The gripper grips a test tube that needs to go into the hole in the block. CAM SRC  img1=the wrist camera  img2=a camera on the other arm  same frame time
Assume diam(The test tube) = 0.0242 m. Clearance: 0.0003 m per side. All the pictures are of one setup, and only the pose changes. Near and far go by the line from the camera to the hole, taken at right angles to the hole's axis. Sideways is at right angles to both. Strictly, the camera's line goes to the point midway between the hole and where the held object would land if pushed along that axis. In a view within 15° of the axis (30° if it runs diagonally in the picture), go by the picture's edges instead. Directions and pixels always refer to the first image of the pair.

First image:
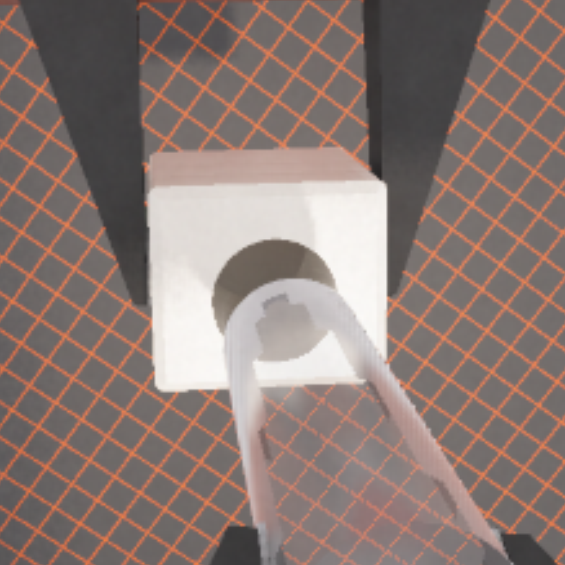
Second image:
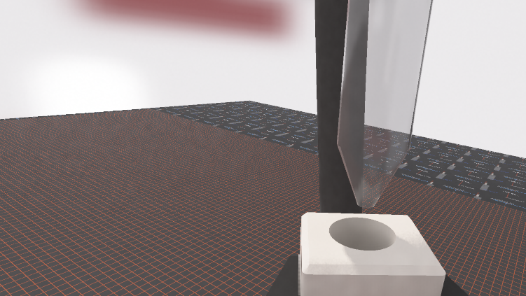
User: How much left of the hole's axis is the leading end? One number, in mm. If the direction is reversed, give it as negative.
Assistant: 0
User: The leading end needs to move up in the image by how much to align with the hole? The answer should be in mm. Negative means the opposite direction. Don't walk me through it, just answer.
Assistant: 0
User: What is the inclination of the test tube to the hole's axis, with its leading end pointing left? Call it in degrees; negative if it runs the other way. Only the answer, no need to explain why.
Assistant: 0
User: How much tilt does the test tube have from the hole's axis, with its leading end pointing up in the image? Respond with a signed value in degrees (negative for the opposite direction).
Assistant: 0
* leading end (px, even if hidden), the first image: (280,315)
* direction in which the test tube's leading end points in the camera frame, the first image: [-0.09, -0.21, 0.97]

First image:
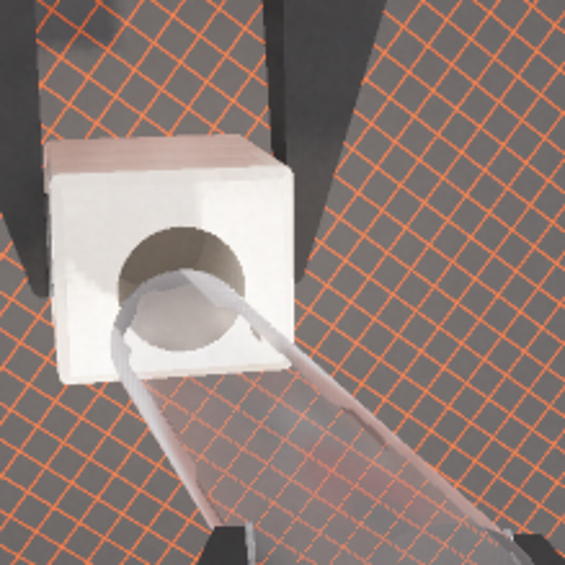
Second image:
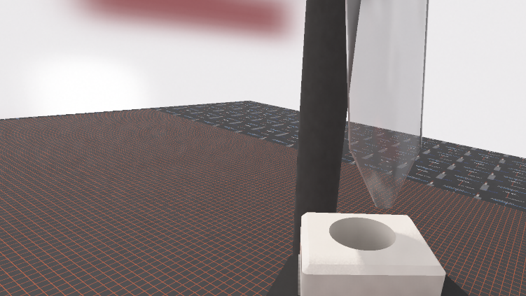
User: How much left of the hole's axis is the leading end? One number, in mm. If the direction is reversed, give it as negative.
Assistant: +7
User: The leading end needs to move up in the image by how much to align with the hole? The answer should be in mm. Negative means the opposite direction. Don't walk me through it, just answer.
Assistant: 0
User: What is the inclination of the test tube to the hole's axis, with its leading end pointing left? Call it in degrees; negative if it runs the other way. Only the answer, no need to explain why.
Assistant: +6
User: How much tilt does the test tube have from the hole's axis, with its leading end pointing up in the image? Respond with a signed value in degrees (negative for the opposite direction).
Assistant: +1
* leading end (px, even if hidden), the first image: (153,306)
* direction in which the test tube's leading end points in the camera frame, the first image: [-0.30, -0.23, 0.93]

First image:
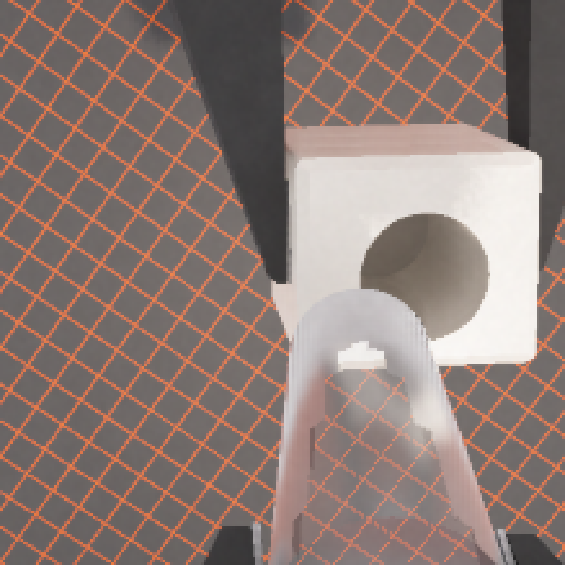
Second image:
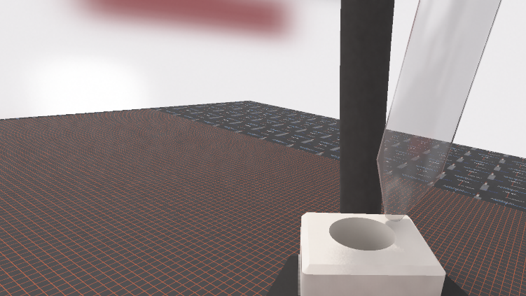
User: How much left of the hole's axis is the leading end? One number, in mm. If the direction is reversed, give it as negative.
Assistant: +13
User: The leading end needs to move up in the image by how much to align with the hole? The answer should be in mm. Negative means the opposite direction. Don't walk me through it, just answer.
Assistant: +9
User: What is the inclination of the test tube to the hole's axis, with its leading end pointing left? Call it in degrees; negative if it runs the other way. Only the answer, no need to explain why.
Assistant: -7
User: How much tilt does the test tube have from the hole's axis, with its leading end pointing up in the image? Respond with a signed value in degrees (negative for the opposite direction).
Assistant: -1
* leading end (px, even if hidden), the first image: (356,327)
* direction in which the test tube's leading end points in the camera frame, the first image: [0.04, -0.19, 0.98]

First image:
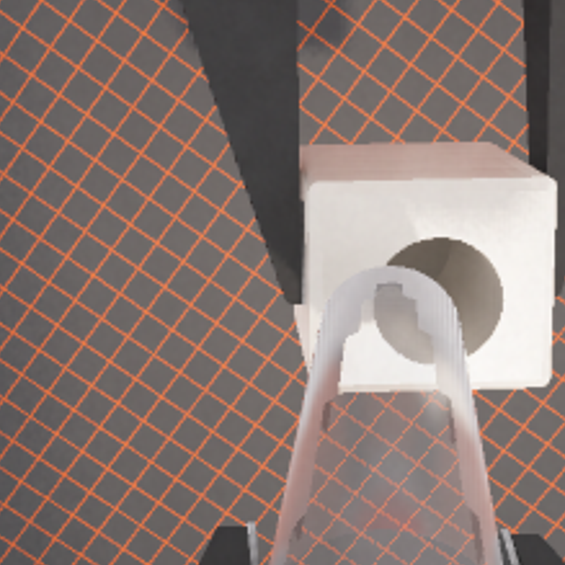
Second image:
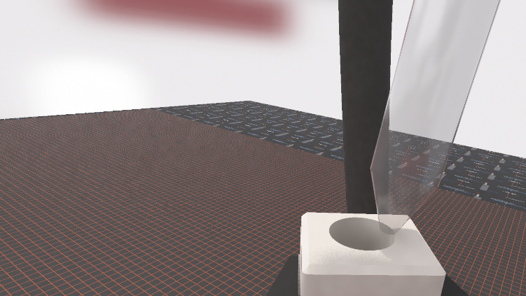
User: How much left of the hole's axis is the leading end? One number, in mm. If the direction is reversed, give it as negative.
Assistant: +8
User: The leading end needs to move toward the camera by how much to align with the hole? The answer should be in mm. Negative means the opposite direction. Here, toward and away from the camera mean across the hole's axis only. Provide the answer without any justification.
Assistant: -5
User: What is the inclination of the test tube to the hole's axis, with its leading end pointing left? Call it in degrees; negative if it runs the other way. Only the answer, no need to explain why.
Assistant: -7
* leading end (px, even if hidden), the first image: (389,301)
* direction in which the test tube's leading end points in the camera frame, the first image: [0.09, -0.24, 0.97]
